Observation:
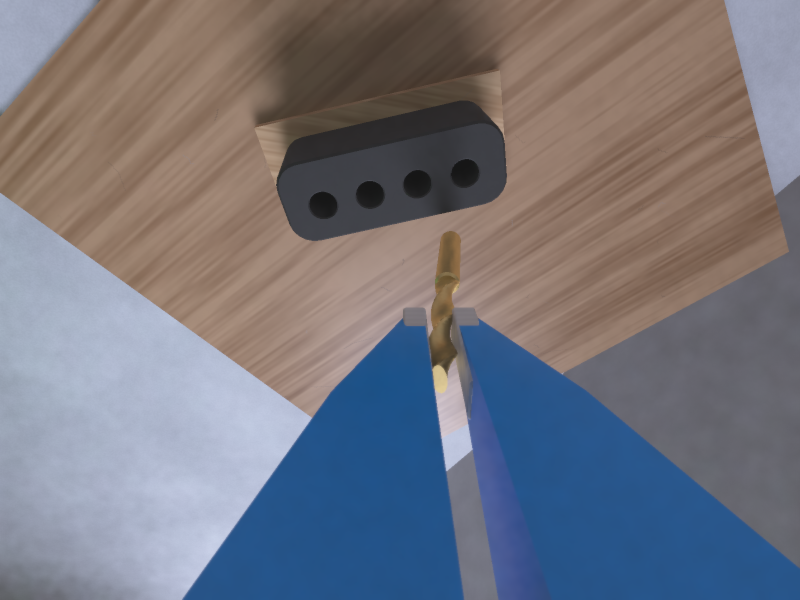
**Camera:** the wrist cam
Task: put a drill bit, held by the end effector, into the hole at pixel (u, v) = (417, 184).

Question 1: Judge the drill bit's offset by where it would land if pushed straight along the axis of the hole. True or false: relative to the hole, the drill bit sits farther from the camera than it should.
True
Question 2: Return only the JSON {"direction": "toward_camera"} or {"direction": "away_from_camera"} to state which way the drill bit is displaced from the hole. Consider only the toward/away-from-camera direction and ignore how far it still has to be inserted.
{"direction": "away_from_camera"}
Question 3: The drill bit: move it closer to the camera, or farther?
Closer
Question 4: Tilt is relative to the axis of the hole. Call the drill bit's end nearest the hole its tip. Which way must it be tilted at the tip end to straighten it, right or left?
left
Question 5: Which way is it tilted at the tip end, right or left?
right
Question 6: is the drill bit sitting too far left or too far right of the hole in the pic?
too far right
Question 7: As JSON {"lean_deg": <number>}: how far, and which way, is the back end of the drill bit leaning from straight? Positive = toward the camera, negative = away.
{"lean_deg": 11}
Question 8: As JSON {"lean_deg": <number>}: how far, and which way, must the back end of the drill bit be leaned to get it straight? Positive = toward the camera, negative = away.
{"lean_deg": -11}
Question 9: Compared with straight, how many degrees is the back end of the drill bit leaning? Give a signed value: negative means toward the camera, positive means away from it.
-11°
